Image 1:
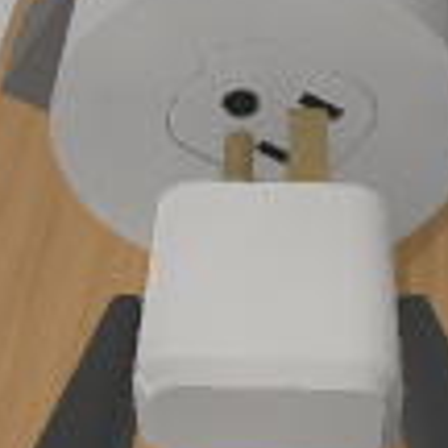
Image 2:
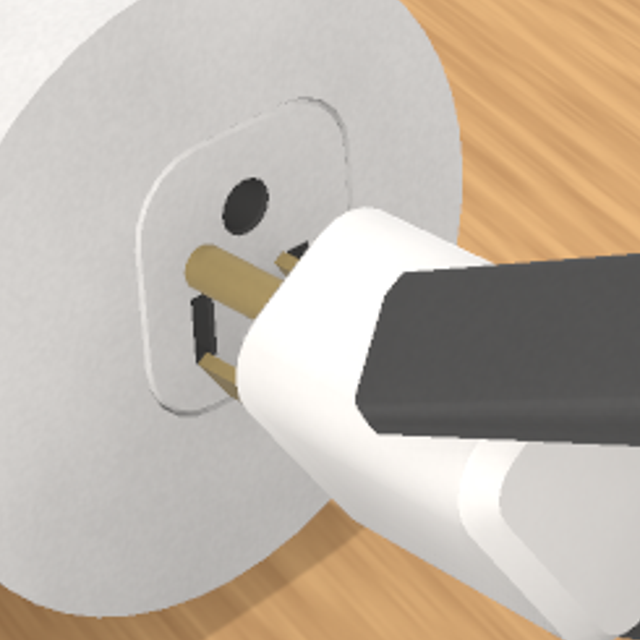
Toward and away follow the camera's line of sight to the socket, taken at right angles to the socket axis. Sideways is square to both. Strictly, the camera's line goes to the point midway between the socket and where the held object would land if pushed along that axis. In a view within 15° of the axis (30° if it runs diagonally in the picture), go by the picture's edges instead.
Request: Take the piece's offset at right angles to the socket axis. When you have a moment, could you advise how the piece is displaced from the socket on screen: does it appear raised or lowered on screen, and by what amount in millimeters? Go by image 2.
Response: Lowered, 4.3 mm
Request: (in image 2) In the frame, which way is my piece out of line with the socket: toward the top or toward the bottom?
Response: bottom
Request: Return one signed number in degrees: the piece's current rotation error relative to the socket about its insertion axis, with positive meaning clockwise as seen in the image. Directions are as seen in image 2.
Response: -33
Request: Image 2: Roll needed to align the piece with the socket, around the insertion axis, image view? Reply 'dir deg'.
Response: cw 33
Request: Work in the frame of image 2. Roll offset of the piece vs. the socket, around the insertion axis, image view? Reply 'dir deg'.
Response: ccw 33
